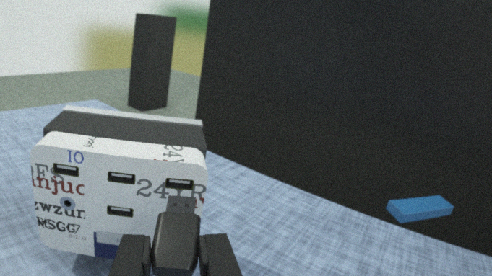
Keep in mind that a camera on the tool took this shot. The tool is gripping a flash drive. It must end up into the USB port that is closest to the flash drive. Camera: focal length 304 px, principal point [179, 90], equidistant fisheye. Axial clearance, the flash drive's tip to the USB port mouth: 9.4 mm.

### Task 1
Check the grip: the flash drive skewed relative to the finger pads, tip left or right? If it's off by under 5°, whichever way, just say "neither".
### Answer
Right

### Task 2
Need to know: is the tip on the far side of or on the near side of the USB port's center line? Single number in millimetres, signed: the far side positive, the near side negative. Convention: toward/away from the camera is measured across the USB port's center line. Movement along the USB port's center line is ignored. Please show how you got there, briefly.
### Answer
Tip at [182, 199], USB port at [179, 184]
Gap along the axis ≈ 9.4 mm
Pushed straight in, it lands at [181, 188]
Its miss has a component of 4.5 px to the far side
Scale that way ≈ 1.79 px/mm
Offset = 4.5 / 1.79 = 2.5 mm
Answer: 2.5

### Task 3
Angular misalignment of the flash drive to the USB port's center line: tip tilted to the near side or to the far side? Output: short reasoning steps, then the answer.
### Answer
Tip at [182, 199]
30 mm back along its center line: [174, 254]
If it were straight, that would be at [184, 243]
The difference has a component of 11.9 px to the far side
At about 1.91 px/mm, that's 11.9 / 1.91 = 6.2 mm
Its tail end leans asin(6.2 / 30) = 12° that way, so its tip points to the near side
Answer: Near side

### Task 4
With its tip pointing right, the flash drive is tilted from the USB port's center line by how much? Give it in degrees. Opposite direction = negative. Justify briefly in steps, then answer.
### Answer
Tip at [182, 199]
30 mm back along its center line: [174, 254]
If it were straight, that would be at [184, 243]
The difference has a component of 10.7 px left
At about 2.74 px/mm, that's 10.7 / 2.74 = 3.9 mm
Its tail end leans asin(3.9 / 30) = 7° that way, so its tip points right
Answer: 7

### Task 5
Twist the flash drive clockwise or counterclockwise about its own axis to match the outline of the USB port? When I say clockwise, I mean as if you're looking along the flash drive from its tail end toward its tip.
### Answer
Clockwise

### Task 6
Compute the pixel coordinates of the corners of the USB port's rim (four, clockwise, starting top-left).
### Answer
[166, 178], [193, 180], [192, 189], [165, 187]

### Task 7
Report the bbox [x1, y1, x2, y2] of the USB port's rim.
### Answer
[165, 178, 193, 189]

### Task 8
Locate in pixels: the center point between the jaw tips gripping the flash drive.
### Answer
[174, 245]

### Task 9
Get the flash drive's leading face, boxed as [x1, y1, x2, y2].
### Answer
[168, 194, 195, 203]

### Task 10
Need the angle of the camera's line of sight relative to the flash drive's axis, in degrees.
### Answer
46°
